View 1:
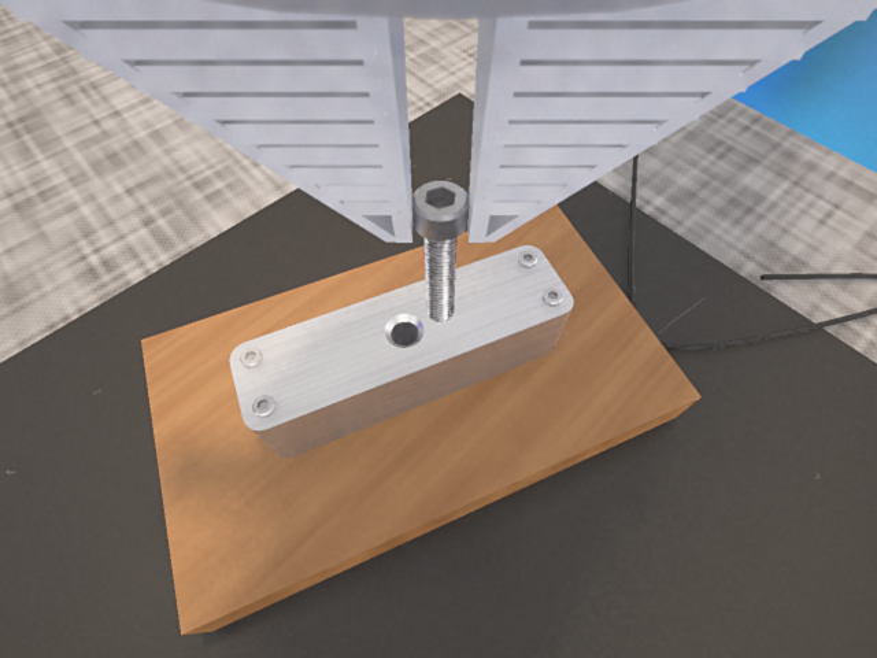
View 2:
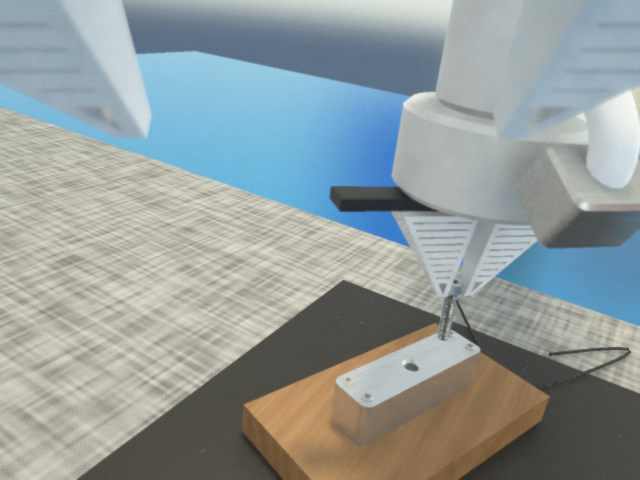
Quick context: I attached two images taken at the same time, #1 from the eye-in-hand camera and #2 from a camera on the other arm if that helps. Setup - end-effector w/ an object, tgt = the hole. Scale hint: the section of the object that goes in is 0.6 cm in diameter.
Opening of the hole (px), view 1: (404, 330)
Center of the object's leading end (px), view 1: (440, 311)
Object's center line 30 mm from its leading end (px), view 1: (440, 204)
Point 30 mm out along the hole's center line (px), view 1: (395, 258)
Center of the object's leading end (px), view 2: (442, 337)
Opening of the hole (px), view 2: (411, 365)
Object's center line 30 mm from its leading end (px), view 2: (453, 283)
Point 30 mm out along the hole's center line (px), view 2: (422, 316)
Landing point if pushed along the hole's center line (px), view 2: (434, 372)
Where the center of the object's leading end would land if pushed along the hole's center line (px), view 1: (440, 356)
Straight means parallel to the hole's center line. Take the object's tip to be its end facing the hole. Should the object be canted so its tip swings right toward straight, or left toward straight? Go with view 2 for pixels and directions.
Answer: Left
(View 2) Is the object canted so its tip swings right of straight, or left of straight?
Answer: Right
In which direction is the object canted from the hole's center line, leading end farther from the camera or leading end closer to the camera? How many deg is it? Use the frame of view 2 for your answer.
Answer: Closer, 3 degrees
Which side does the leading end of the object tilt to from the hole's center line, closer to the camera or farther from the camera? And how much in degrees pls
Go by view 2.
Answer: Closer, 3 degrees
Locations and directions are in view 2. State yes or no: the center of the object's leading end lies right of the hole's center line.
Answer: Yes
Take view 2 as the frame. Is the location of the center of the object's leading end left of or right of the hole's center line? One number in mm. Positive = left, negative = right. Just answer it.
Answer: -11.9
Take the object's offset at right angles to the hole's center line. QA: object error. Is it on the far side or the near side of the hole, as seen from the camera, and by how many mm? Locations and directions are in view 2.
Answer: Near side, 1.5 mm
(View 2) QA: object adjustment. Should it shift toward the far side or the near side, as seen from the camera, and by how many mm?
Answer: Far side, 1.5 mm
